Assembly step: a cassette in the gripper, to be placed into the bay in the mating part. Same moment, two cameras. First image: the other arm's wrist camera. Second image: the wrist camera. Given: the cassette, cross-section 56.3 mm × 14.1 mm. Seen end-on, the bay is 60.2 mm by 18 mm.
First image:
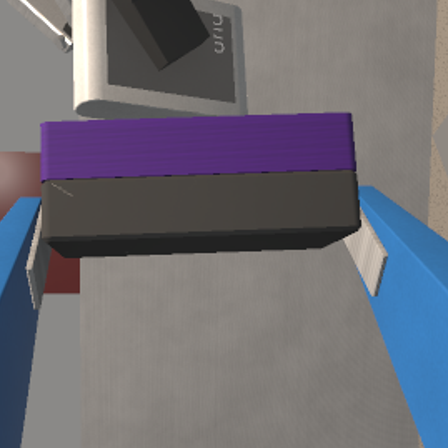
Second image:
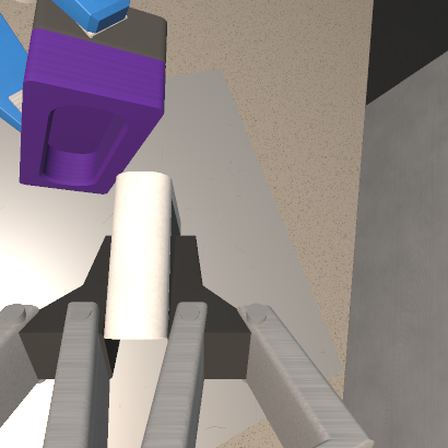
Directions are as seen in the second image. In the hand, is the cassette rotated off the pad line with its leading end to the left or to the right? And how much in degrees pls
0°

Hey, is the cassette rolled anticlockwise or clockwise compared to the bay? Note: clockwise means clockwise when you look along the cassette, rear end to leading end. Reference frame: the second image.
anticlockwise

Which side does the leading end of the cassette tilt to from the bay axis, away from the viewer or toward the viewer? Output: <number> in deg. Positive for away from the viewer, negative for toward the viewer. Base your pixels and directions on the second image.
0

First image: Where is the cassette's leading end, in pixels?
[165, 118]

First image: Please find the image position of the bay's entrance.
[192, 139]

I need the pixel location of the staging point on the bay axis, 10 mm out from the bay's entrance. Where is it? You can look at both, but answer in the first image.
[191, 102]

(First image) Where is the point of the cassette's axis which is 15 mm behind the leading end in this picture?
[163, 71]

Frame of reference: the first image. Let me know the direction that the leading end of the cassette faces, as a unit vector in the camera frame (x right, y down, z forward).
[0.04, 0.99, -0.13]

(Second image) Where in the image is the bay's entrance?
[77, 154]

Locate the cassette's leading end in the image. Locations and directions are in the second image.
[154, 203]

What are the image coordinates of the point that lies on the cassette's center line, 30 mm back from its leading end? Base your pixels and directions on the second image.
[149, 304]

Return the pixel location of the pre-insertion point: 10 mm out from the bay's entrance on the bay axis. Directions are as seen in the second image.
[74, 185]

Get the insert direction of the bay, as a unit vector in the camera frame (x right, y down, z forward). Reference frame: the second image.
[0.00, -0.95, 0.32]

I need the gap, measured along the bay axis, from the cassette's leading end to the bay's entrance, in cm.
1.5 cm

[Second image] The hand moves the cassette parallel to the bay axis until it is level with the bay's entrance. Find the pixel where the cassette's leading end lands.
[156, 159]

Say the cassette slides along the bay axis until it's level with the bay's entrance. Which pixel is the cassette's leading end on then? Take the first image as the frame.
[167, 165]

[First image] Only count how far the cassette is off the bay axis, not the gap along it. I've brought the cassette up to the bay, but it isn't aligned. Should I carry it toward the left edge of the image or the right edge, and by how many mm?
The right edge, 8 mm
